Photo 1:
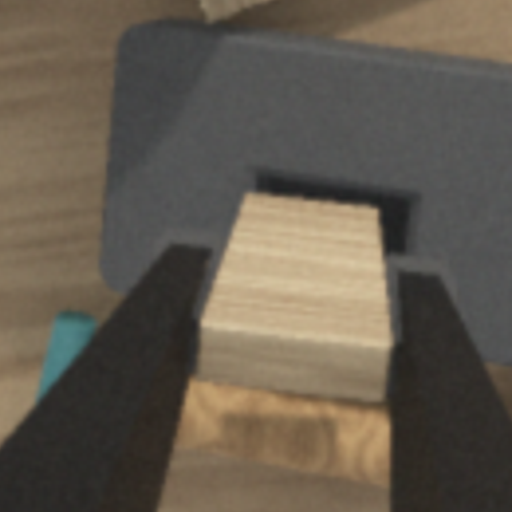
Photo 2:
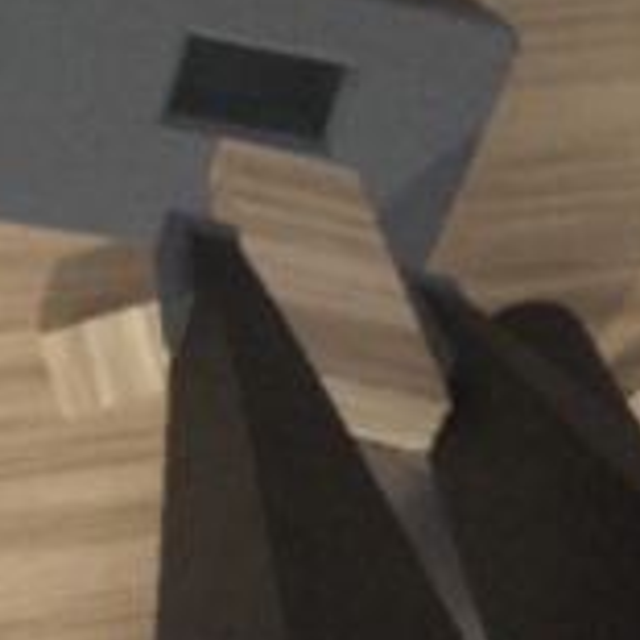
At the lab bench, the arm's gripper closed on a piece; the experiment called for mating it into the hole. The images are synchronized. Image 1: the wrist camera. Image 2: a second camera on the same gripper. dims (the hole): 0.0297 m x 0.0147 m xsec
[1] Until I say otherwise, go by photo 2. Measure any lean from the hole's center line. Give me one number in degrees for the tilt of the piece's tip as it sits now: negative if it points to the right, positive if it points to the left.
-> -10°
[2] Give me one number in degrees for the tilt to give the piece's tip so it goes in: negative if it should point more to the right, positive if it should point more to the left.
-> +10°
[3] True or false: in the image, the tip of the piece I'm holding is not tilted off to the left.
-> True
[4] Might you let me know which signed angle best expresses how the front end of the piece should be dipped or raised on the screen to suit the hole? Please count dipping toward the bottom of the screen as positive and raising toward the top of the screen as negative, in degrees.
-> -2°
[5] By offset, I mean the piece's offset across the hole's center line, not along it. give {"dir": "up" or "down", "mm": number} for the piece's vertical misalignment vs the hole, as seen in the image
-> {"dir": "down", "mm": 6}
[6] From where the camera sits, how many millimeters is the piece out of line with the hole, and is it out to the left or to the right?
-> 2 mm, to the left
